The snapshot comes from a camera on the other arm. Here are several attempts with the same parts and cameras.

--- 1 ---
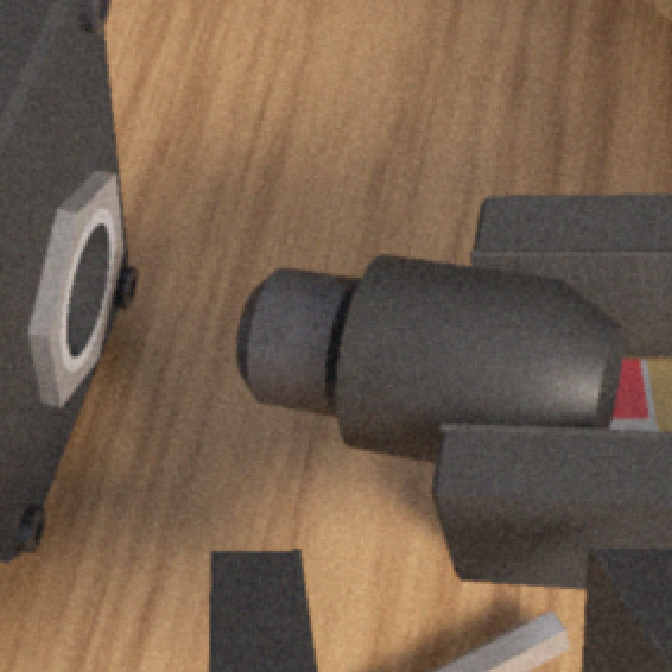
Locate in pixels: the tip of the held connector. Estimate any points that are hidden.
[254, 332]

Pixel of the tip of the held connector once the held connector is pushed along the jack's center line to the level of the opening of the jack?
[74, 293]

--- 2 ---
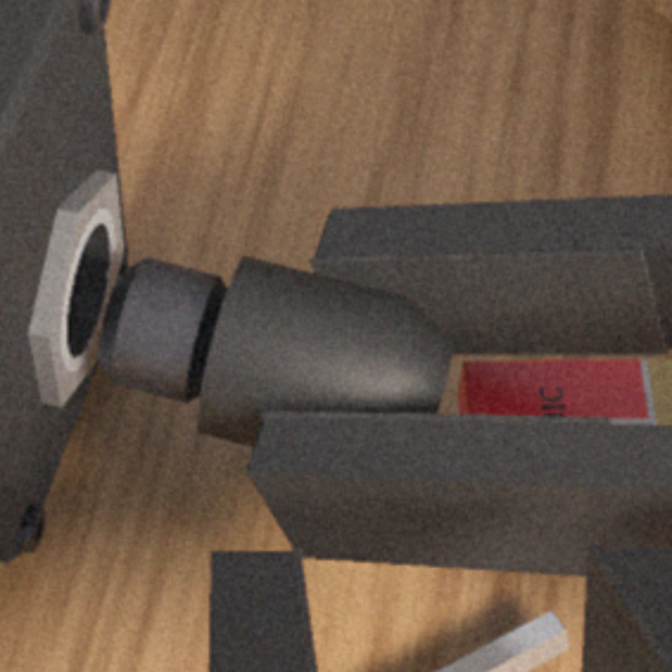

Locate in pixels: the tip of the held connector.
[112, 316]

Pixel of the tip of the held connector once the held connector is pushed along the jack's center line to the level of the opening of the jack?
[86, 310]

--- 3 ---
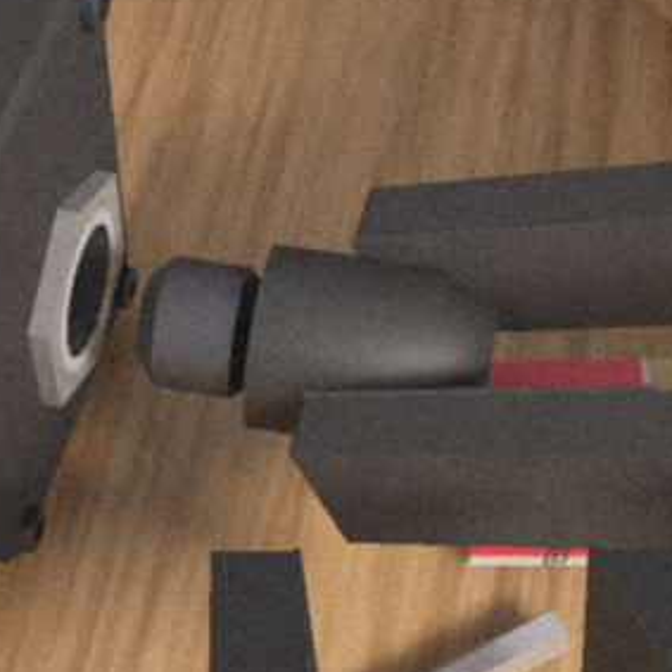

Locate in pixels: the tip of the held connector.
[147, 318]

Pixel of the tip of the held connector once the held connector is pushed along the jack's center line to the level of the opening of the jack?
[83, 304]

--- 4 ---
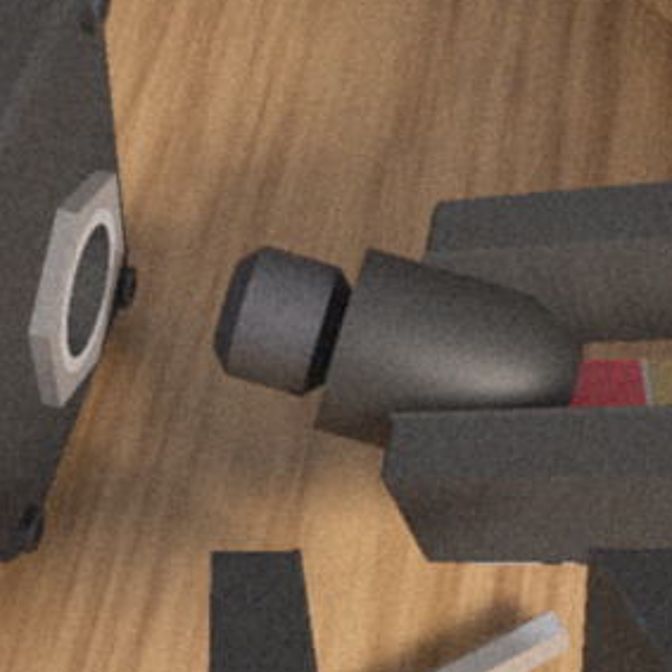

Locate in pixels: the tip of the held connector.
[226, 304]

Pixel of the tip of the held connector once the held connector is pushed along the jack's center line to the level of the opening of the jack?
[85, 273]

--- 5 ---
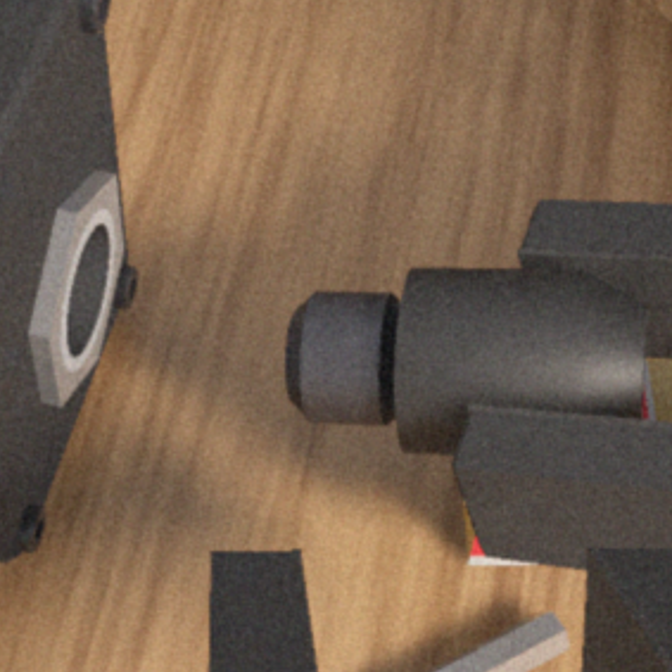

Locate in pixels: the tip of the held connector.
[294, 356]

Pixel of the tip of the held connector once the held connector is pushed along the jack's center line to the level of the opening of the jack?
[91, 311]

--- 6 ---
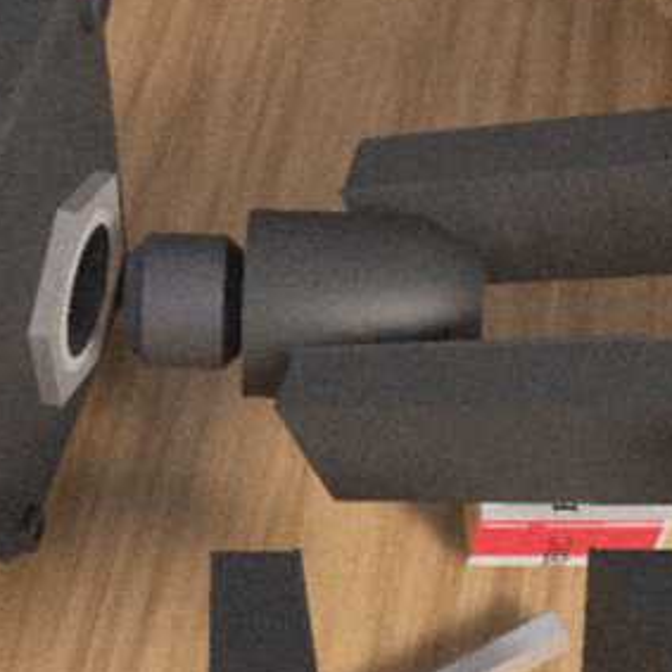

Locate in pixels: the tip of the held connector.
[128, 299]

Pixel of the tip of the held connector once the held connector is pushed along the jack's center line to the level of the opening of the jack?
[79, 288]
